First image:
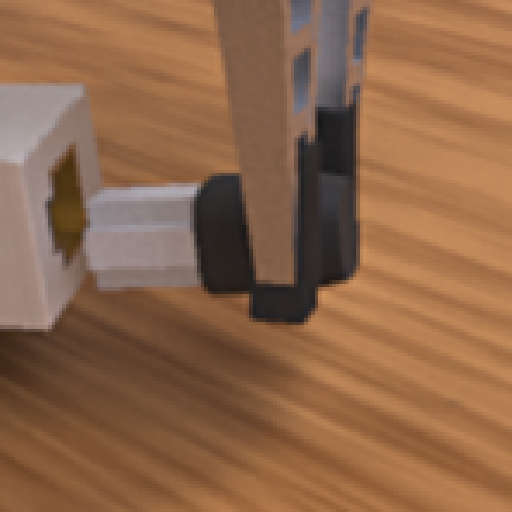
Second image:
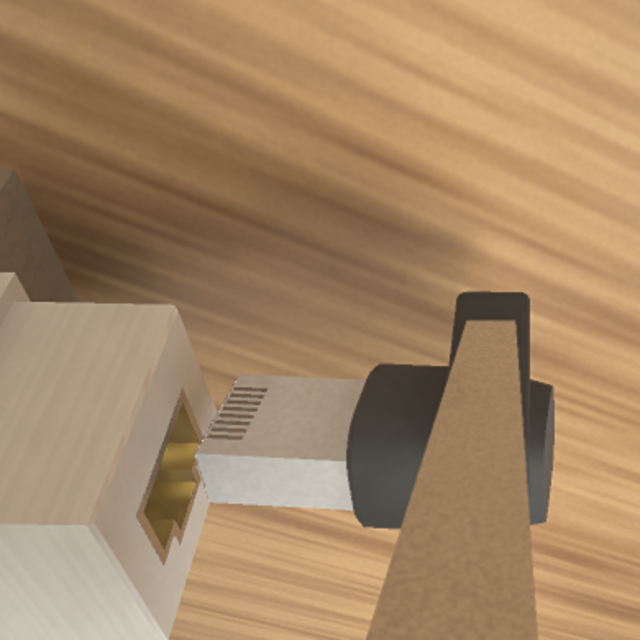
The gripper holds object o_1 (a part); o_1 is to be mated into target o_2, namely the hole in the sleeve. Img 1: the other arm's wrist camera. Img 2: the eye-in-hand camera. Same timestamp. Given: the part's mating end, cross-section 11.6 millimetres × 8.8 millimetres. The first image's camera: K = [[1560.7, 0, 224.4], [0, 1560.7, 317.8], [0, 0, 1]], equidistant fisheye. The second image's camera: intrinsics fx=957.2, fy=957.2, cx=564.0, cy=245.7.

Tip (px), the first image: (99, 238)
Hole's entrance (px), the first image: (69, 204)
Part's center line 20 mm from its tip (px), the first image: (246, 233)
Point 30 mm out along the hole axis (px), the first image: (292, 214)
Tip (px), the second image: (222, 436)
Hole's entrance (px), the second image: (173, 475)
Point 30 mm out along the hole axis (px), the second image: (479, 480)
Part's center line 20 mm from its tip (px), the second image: (417, 446)
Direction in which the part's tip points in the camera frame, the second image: [-1.00, -0.04, 0.07]
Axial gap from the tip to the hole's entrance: 3.6 mm
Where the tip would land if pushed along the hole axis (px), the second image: (187, 435)
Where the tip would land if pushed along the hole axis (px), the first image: (74, 237)
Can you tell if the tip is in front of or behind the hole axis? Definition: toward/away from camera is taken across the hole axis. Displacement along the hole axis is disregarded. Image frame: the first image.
Behind
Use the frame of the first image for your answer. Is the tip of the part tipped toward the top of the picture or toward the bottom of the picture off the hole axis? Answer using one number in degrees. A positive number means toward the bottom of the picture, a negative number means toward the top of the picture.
4.7
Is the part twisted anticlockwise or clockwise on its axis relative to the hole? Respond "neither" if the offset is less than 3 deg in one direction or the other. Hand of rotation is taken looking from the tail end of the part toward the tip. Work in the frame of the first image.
Clockwise
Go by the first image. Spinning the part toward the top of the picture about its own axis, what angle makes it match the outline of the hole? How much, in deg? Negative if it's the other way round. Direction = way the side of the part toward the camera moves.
-12.0
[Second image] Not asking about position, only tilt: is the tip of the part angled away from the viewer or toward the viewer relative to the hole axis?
Away
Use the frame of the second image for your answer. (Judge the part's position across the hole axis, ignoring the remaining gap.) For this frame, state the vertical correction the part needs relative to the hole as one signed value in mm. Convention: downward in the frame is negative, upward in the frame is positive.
-3.9 mm
